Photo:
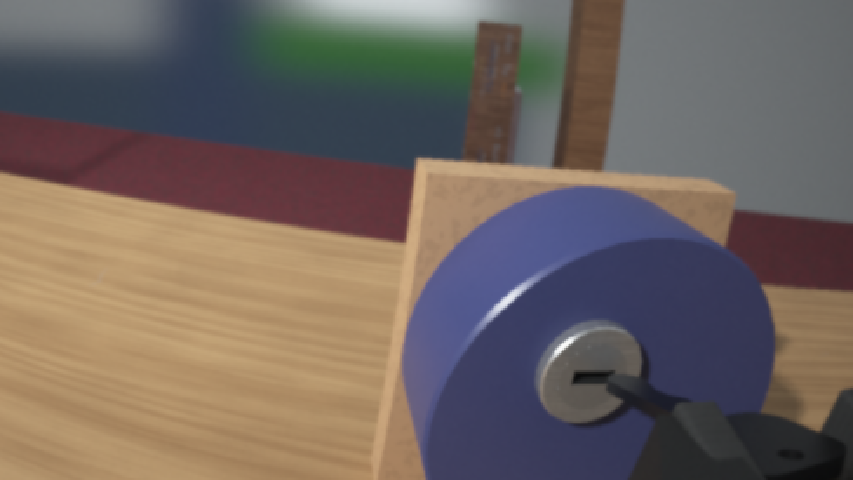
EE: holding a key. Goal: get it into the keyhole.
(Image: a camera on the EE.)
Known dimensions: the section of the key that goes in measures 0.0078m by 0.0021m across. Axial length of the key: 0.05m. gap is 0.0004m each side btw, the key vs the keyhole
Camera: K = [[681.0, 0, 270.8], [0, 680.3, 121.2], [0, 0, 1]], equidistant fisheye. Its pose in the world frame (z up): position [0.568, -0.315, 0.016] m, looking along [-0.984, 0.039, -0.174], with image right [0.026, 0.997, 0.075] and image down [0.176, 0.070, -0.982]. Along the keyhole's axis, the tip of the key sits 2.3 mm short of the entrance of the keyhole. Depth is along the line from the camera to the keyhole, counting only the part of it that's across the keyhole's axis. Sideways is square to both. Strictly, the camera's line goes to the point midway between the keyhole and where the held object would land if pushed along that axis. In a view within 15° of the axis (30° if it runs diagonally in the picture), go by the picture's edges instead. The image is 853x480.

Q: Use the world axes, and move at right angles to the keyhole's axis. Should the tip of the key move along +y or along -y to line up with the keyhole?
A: -y
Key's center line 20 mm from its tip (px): (679,412)
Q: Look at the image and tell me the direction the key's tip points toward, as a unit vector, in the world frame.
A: [-0.97, -0.02, -0.25]
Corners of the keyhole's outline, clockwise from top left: (574,371), (615,370), (611,383), (570,384)
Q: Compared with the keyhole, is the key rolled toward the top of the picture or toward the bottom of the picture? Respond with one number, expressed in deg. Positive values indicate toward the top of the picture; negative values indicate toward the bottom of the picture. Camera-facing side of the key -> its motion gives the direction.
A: 0
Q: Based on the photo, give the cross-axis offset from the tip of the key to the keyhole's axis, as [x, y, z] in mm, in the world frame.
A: [-0.3, -3.5, -0.9]
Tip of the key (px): (615,379)
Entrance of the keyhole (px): (593,377)
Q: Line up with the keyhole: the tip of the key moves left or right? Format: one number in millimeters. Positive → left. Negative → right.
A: 3
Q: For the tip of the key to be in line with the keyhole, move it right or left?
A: Left
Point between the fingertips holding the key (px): (757,443)
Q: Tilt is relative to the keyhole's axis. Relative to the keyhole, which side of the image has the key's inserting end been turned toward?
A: Left
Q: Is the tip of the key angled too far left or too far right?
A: Too far left
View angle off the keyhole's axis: 40°
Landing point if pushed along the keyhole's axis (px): (610,373)
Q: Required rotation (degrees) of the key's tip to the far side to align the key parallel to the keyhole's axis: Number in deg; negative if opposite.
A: -6
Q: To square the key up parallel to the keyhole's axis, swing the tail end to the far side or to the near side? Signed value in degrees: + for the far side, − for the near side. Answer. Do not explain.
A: 6
